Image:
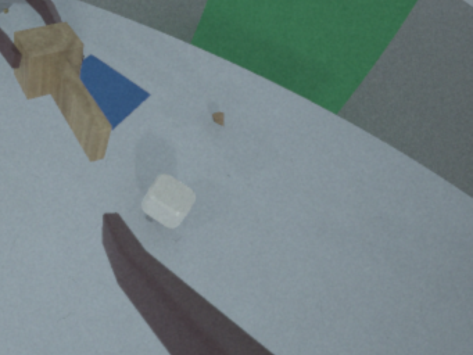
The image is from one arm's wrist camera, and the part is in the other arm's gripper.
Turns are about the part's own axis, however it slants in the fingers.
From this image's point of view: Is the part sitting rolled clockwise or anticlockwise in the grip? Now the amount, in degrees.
anticlockwise, 14 degrees
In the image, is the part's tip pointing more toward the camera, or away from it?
toward
